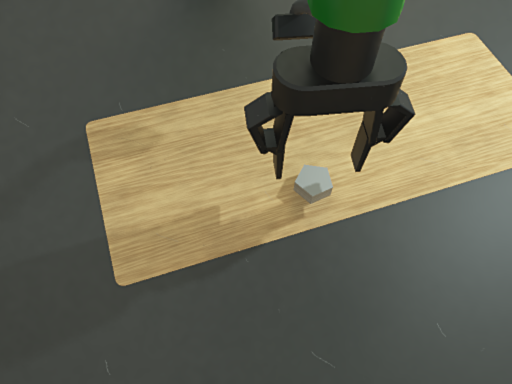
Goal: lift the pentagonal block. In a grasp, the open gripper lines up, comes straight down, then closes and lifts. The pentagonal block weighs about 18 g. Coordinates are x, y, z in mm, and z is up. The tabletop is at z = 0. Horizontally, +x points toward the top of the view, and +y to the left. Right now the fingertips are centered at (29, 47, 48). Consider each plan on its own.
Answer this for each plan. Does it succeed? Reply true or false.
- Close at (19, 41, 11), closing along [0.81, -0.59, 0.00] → true
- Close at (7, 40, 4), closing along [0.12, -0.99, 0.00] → false
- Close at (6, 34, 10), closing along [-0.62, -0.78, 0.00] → false
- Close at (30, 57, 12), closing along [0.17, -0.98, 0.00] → true
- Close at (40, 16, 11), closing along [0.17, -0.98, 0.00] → false
